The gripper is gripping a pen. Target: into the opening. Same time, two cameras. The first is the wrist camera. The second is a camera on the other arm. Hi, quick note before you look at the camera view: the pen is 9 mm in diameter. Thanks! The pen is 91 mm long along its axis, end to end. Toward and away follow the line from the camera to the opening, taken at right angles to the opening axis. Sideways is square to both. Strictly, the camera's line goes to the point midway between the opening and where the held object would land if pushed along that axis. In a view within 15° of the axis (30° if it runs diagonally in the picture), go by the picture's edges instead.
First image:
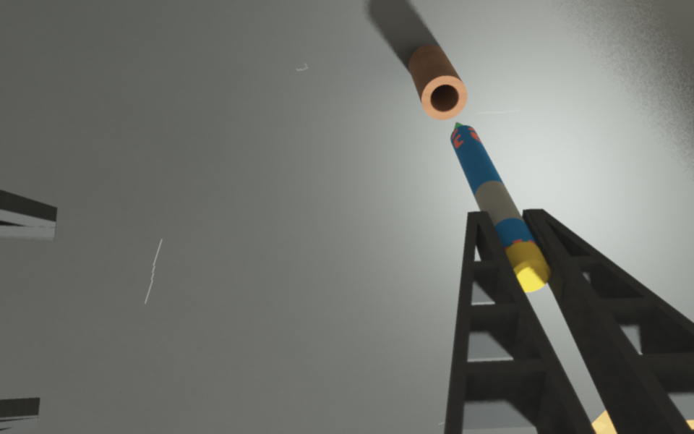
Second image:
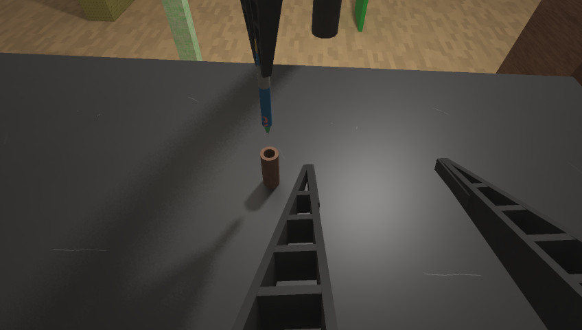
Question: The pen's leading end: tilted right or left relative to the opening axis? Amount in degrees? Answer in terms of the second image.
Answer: 0°
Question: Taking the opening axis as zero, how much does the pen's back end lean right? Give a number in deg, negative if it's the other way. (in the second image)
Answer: 0
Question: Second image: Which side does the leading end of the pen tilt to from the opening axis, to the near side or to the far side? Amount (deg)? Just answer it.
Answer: 0°
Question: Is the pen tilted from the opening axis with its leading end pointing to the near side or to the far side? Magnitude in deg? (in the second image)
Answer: 0°
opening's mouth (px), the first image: (444, 98)
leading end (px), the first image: (456, 123)
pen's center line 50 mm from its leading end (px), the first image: (488, 189)
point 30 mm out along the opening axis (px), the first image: (458, 126)
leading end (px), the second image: (267, 134)
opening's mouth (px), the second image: (269, 153)
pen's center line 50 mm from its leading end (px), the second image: (264, 88)
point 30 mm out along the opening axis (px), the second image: (267, 131)
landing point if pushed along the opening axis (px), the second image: (269, 153)
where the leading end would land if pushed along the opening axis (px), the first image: (444, 98)
